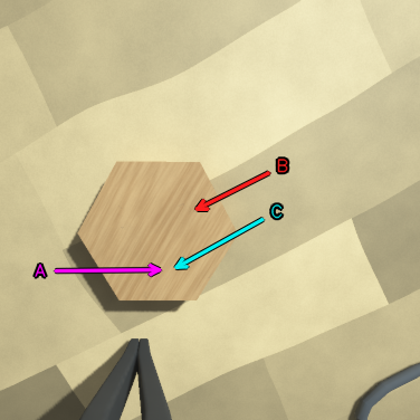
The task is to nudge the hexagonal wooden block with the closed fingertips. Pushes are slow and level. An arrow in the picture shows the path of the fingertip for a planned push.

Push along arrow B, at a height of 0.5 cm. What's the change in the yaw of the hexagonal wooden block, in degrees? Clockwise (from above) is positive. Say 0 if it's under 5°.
0
